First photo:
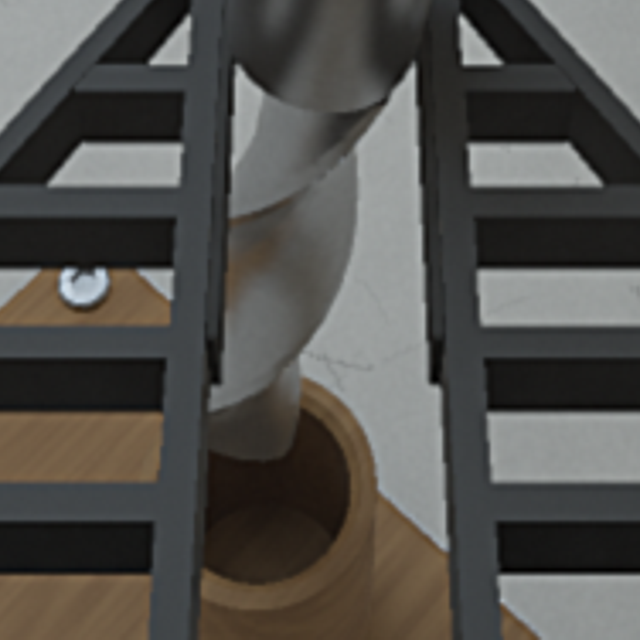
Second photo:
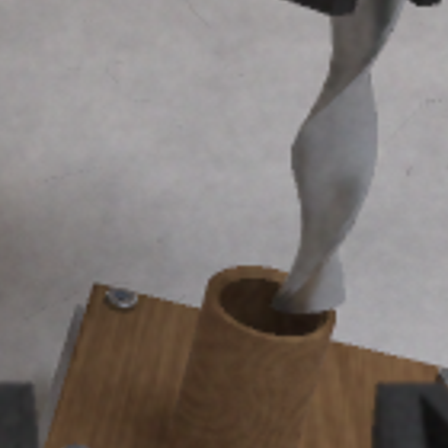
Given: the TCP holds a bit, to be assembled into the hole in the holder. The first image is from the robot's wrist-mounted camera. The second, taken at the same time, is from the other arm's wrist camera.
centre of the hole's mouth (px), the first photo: (258, 483)
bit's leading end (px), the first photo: (224, 421)
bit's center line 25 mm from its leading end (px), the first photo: (259, 277)
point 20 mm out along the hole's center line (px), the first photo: (251, 379)
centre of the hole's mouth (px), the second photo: (271, 302)
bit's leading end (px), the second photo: (307, 301)
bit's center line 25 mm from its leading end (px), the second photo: (332, 161)
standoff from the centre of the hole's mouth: 2.4 mm
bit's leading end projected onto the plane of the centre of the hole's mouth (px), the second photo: (303, 314)
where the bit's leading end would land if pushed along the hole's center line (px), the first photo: (225, 433)
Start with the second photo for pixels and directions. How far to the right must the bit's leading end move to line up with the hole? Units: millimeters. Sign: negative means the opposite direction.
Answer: -5.1
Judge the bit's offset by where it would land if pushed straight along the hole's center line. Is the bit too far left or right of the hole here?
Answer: right
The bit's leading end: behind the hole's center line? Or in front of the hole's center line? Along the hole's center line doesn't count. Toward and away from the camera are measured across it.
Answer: in front
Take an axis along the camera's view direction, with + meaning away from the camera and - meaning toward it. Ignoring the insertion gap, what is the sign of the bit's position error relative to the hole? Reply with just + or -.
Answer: -
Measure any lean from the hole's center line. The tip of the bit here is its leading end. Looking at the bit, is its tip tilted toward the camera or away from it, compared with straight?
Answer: away
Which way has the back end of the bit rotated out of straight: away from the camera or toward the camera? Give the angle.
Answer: Toward the camera, 6.8°
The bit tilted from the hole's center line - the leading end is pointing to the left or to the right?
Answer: right
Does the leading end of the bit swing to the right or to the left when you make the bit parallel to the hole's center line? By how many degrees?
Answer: 5.0° left
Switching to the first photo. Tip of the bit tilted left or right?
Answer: Left
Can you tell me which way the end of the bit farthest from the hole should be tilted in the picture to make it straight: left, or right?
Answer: Left
